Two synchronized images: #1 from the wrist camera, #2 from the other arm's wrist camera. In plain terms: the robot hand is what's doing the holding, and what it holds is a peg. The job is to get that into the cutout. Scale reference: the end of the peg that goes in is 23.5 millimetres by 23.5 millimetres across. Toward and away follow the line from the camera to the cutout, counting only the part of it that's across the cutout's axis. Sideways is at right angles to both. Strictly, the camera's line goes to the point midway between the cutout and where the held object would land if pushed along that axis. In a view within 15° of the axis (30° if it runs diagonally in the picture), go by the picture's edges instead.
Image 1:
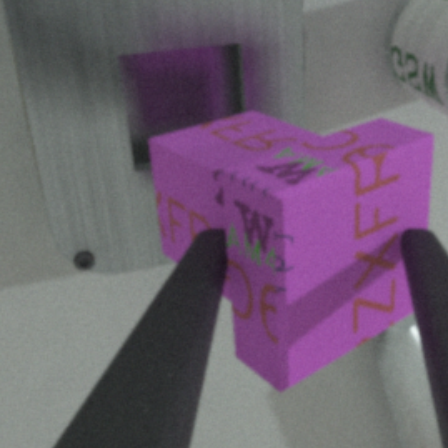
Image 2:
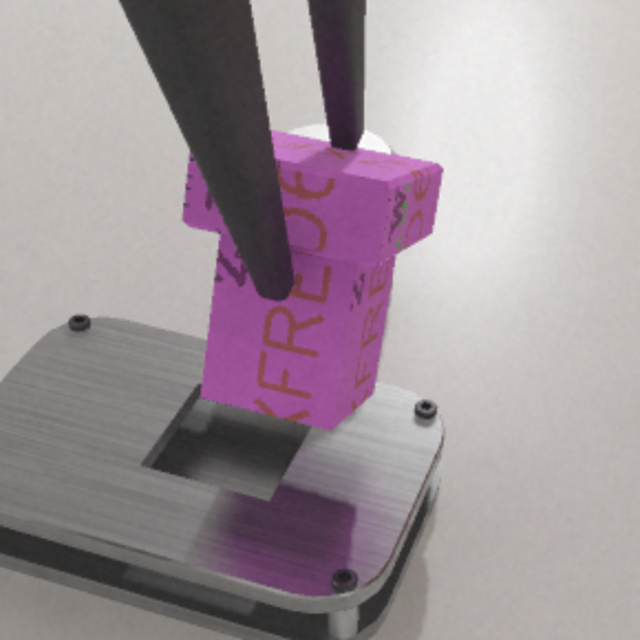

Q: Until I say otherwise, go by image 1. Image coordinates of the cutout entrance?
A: x=187, y=108
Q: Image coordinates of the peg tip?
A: x=208, y=180
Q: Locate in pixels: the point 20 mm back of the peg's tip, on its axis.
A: x=272, y=214
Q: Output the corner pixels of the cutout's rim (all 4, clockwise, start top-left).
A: x=117, y=55, x=241, y=42, x=249, y=154, x=134, y=171
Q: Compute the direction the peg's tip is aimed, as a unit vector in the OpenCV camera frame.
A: [-0.67, -0.30, 0.68]
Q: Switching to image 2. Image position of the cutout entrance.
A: x=231, y=439
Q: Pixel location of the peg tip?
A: x=290, y=395
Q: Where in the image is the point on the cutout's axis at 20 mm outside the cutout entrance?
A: x=228, y=352
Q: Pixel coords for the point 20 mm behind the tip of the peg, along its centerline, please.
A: x=305, y=284
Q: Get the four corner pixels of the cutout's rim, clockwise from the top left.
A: x=198, y=383, x=319, y=413, x=269, y=501, x=139, y=465
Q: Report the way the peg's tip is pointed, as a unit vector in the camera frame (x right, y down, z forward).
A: [-0.15, 0.94, 0.29]
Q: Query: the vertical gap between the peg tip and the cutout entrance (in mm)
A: 13 mm
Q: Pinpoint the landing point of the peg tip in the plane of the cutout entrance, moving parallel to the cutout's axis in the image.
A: x=290, y=451
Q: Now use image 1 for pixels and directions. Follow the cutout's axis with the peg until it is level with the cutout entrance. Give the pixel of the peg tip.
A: x=196, y=156
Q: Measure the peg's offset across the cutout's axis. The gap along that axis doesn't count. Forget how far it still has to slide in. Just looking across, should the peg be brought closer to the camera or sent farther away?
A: closer
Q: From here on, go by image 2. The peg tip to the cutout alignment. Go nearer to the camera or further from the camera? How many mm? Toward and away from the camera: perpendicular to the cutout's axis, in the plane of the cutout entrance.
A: Further, 4 mm
